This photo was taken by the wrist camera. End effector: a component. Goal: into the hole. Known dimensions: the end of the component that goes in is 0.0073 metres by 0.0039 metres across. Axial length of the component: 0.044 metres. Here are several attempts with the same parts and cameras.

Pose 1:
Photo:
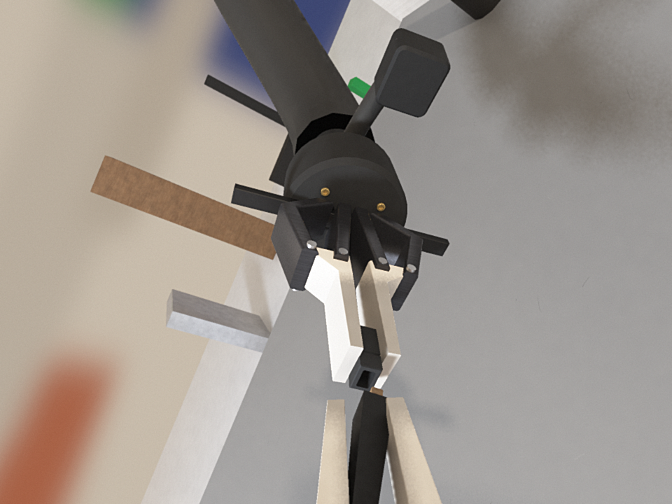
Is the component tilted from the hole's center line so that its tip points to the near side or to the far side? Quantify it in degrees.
3° to the far side

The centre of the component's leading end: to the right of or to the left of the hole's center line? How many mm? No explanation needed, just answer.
2 mm right

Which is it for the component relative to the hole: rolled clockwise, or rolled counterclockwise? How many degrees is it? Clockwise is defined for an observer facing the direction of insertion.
5° counterclockwise

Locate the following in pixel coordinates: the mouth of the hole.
(365, 379)

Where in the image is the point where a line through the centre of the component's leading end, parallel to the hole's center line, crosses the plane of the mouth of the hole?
(371, 369)

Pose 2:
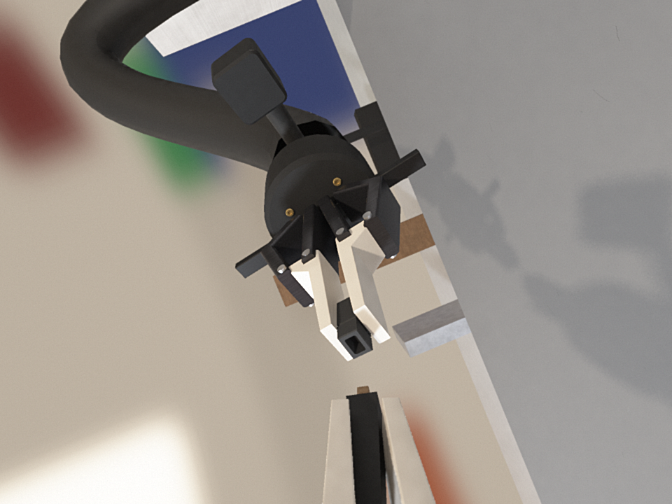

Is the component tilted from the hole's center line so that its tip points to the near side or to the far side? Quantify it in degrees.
1° to the near side

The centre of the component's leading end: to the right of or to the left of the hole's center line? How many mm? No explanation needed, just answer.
2 mm right

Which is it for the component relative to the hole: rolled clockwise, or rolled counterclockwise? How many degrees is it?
20° clockwise

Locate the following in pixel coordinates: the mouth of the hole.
(355, 345)

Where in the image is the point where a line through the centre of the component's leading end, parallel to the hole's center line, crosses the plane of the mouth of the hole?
(360, 350)
